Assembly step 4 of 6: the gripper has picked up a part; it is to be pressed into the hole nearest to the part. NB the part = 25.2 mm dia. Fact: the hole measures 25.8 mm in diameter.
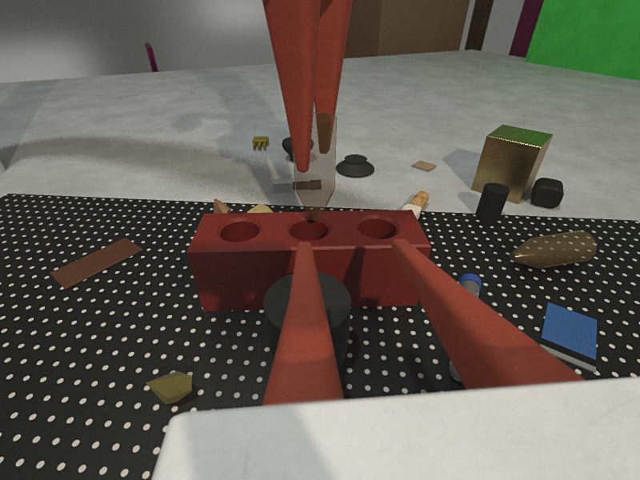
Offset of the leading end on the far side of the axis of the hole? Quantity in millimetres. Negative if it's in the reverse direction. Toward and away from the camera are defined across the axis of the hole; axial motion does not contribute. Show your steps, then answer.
Leading end at [315, 218], hole at [309, 227]
Gap along the axis ≈ 5.1 mm
Pushed straight in, it lands at [315, 225]
Its miss has a component of 2.5 px away from the camera
Scale that way ≈ 0.81 px/mm
Offset = 2.5 / 0.81 = 3.1 mm
Final answer: 3.1
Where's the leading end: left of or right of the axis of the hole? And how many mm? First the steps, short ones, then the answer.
Leading end at [315, 218], hole at [309, 227]
Gap along the axis ≈ 5.1 mm
Pushed straight in, it lands at [315, 225]
Its miss has a component of 6.3 px right
Scale that way ≈ 1.48 px/mm
Offset = 6.3 / 1.48 = 4.3 mm
Final answer: 4.3 mm right
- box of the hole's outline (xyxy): [289, 217, 328, 238]
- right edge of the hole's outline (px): [328, 227]
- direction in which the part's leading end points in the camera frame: [0.00, 0.81, 0.59]
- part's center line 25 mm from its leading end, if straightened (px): [315, 184]
